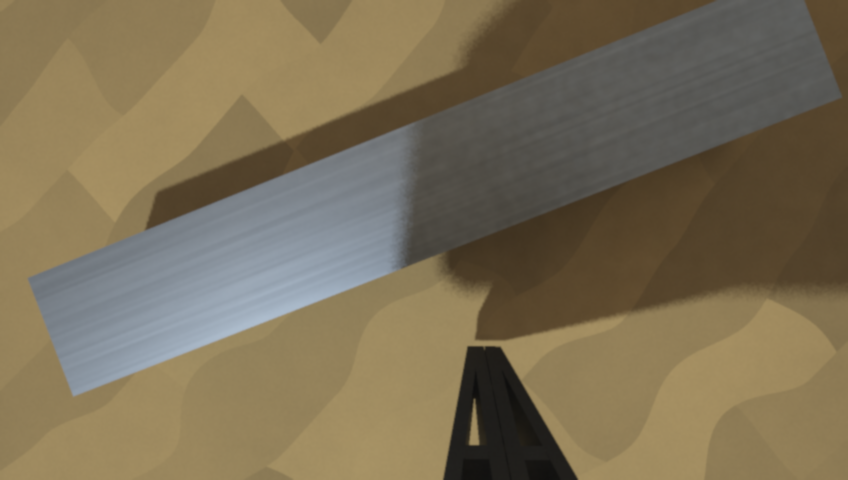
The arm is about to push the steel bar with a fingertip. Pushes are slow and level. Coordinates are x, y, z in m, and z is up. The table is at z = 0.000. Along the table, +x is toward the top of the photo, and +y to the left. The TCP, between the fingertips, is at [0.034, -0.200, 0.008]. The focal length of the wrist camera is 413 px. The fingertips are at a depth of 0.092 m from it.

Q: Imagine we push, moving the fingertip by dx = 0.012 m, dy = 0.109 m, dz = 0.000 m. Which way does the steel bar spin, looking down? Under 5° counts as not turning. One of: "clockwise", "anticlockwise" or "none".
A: clockwise

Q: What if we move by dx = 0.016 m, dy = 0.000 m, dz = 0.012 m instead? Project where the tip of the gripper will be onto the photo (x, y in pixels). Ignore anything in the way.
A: [490, 294]
